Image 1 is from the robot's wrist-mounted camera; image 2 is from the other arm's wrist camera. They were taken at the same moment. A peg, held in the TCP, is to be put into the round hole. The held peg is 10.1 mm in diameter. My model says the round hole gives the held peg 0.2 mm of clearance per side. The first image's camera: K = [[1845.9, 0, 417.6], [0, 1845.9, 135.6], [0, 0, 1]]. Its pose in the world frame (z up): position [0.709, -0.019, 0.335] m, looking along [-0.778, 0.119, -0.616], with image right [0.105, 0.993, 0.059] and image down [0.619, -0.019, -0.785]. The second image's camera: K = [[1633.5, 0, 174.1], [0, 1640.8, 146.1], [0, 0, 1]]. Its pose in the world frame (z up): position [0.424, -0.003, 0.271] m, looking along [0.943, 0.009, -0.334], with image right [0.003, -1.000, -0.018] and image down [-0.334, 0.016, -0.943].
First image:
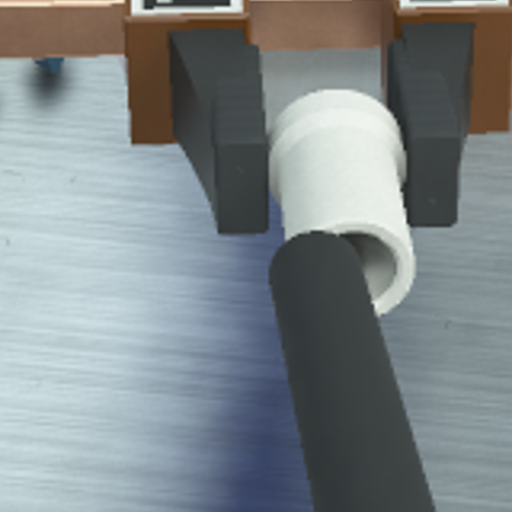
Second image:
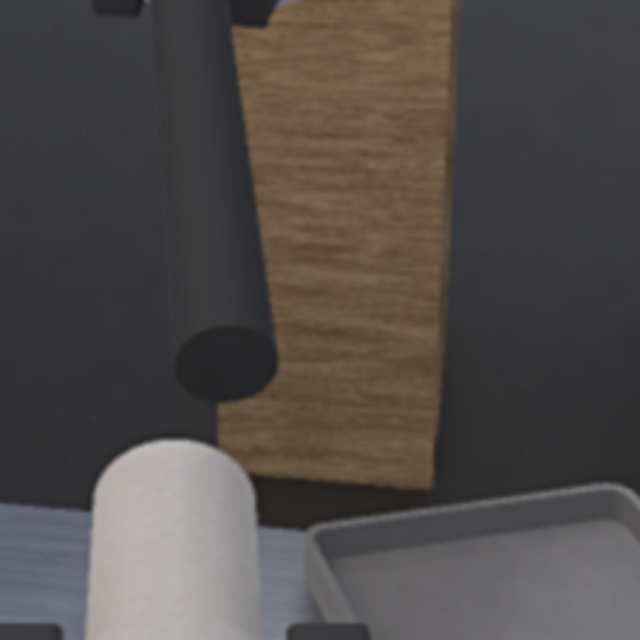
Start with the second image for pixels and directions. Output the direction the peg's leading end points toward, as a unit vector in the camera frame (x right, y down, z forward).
[0.05, 0.58, -0.81]
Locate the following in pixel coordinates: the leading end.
[226, 364]
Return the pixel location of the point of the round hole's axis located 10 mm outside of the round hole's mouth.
[174, 433]
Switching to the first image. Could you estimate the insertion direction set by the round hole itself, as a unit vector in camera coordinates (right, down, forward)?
[-0.11, -0.49, 0.86]
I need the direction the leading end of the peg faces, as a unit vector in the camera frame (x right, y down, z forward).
[-0.16, -0.38, 0.91]
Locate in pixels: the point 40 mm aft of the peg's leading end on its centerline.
[365, 475]
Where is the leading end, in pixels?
[315, 272]
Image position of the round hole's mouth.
[352, 272]
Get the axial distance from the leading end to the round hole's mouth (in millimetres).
10.8 mm
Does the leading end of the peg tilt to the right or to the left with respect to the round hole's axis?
Left
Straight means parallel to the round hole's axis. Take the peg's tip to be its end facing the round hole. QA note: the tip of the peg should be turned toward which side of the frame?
Right
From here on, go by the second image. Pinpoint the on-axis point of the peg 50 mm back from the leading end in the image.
[196, 76]
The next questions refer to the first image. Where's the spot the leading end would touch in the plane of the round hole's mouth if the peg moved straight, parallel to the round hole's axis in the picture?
[309, 219]
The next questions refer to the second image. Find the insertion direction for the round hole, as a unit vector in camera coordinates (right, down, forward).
[0.00, 0.47, -0.88]
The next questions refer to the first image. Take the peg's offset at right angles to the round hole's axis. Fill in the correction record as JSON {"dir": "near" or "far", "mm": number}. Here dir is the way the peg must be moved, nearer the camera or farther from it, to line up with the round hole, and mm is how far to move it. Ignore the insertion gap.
{"dir": "far", "mm": 7.9}
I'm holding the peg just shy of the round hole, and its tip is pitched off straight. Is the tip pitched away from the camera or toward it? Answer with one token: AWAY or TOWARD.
AWAY
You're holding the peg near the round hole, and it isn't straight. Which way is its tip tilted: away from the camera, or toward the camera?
away
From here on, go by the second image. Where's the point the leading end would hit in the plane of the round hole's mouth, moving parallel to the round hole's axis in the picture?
[229, 436]
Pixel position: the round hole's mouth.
[174, 501]
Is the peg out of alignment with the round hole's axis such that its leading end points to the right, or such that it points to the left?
Right
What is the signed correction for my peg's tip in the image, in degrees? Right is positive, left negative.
-2°
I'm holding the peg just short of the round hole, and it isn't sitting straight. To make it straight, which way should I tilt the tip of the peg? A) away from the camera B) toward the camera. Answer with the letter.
B
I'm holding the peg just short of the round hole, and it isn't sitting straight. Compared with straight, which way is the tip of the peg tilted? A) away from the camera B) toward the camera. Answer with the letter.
A
